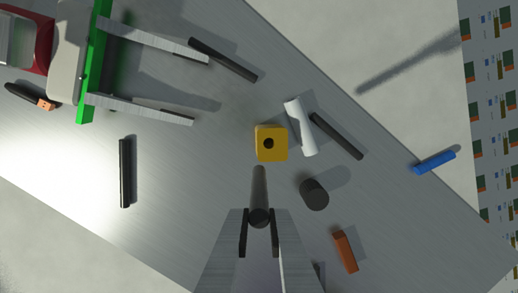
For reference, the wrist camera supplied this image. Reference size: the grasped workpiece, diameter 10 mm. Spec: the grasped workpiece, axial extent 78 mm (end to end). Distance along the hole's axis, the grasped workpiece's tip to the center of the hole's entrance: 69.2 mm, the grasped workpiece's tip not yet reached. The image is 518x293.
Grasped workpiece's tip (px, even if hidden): (259, 170)
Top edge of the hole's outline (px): (269, 137)
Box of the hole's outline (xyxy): [263, 137, 274, 148]
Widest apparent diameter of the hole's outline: 11 px
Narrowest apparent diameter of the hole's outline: 11 px
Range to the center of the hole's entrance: 25.6 cm
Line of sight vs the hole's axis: 13°
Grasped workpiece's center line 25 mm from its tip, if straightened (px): (261, 182)

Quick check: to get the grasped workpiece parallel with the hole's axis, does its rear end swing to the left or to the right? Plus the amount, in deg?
4° right

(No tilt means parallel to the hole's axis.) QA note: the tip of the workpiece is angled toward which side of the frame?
Right

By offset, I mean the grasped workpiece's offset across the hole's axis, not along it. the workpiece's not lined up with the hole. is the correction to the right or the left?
to the right

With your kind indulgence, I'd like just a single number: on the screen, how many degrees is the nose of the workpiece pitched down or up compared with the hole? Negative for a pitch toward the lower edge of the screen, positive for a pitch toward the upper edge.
-2°

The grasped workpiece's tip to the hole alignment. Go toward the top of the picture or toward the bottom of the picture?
Up

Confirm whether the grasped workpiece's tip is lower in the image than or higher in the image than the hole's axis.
Lower
